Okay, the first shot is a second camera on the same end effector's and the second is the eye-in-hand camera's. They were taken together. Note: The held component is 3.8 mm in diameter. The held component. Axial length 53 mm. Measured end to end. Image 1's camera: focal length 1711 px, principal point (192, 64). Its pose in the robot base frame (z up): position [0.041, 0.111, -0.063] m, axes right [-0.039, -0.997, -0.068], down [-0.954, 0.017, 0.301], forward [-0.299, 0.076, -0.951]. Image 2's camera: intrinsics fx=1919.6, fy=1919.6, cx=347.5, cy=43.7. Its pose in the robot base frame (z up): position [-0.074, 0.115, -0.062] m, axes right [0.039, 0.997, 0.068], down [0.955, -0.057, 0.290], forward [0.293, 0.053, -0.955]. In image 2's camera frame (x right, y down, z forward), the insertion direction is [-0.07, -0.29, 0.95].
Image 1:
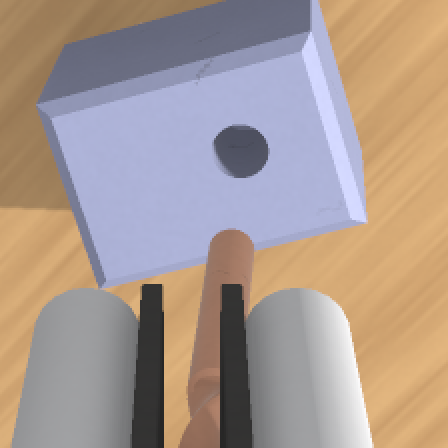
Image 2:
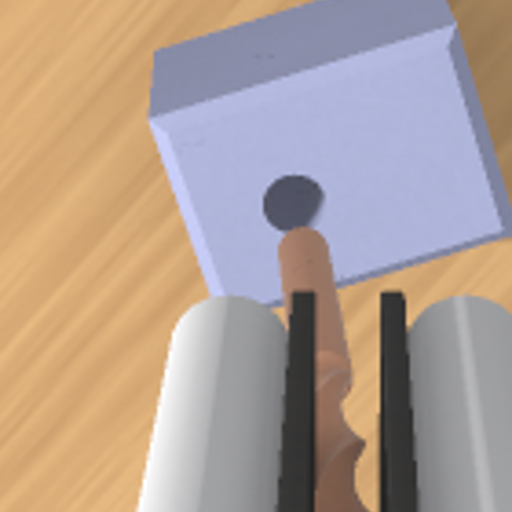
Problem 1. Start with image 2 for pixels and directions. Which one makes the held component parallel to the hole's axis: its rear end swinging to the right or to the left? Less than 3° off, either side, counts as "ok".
ok
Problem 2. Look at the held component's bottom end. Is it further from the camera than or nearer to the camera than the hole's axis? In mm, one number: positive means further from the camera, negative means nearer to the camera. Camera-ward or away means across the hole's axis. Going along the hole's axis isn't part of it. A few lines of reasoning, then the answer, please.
Image 2: leading end at (303, 249), hole at (294, 204)
Image 1: leading end at (232, 247), hole at (240, 151)
Let g be the gap along the axis, d the offset away from image 2's camera, and s the offset to the right in image 2
s ≈ 0.3 mm
In image 2 it looks 3.4 mm out along the axis: 0.37 g + 0.93 d = 3.4
In image 1 it looks 8.1 mm out along the axis: 0.35 g - 0.92 d + 0.18 s = 8.1
Solving: g = 15.9 mm, d = -2.7 mm
=> -2.7
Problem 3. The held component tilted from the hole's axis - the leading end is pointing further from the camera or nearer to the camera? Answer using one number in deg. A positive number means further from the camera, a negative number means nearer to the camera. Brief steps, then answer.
If it were straight, the held component would be seen about 23° from end-on
It's seen about 21° from end-on
Its rear end leans 23 - 21 = 2° nearer to the camera, so its leading end points further from the camera
=> 2
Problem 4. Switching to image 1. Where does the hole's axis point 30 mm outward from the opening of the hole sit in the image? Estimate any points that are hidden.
(224, 289)
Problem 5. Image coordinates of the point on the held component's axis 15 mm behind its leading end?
(220, 334)
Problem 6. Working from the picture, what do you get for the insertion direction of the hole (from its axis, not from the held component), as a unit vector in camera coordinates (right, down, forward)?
[0.07, -0.30, 0.95]
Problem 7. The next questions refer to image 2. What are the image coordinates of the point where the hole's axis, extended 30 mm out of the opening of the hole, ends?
(312, 366)
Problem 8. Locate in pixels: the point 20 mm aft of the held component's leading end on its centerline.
(320, 358)
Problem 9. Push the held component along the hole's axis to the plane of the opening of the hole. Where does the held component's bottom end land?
(294, 174)
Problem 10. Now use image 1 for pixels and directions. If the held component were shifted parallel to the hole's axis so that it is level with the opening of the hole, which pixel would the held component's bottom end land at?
(239, 178)
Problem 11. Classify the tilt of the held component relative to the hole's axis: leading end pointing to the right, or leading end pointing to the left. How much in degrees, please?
0°
